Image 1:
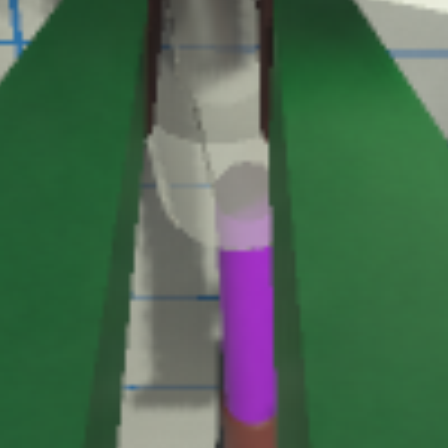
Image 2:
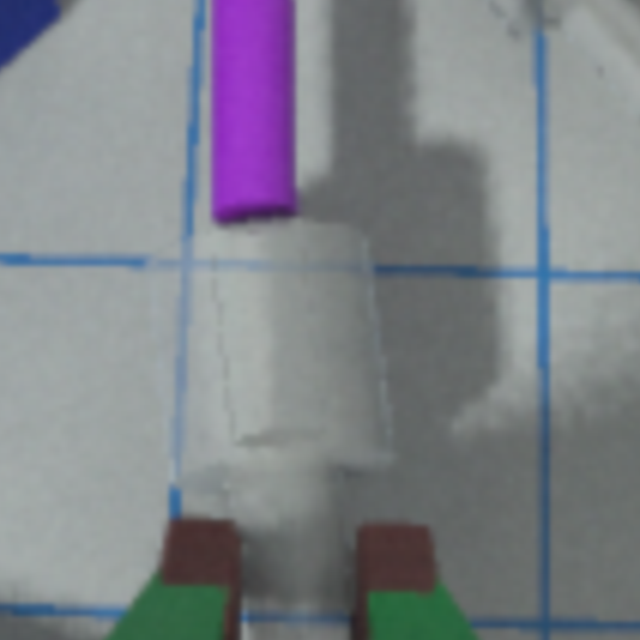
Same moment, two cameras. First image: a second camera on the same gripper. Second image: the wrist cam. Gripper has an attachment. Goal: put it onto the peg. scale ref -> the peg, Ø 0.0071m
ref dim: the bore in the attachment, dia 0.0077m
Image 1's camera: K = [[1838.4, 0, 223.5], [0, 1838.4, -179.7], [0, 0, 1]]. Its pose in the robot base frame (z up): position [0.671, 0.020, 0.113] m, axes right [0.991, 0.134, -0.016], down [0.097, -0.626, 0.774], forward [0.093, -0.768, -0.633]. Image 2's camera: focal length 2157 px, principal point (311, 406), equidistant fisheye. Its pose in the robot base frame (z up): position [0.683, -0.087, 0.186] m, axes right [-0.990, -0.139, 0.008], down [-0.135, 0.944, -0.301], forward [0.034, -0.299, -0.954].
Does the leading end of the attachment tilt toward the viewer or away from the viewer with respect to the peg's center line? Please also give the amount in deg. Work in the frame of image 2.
toward, 6°
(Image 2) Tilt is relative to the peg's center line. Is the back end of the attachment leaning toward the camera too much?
No
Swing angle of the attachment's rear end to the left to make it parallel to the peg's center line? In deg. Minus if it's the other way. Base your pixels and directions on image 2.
6
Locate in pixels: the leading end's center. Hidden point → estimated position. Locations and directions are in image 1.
(245, 176)
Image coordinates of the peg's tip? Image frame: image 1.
(247, 191)
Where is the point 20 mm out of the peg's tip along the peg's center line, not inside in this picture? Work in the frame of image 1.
(244, 94)
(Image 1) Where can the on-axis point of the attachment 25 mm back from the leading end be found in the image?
(216, 26)
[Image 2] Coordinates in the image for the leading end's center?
(257, 250)
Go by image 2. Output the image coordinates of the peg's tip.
(255, 218)
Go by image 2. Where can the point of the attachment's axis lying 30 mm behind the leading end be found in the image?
(298, 609)
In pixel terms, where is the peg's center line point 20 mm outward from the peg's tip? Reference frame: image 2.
(257, 448)
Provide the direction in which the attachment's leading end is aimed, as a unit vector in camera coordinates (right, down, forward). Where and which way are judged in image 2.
[-0.12, -0.97, 0.19]
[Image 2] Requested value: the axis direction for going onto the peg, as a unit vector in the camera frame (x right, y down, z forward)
[-0.02, -0.95, 0.30]
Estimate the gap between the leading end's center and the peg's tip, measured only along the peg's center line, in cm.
0.29 cm
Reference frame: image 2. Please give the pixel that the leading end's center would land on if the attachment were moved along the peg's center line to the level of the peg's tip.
(256, 218)
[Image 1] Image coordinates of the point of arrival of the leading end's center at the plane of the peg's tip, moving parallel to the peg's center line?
(245, 190)
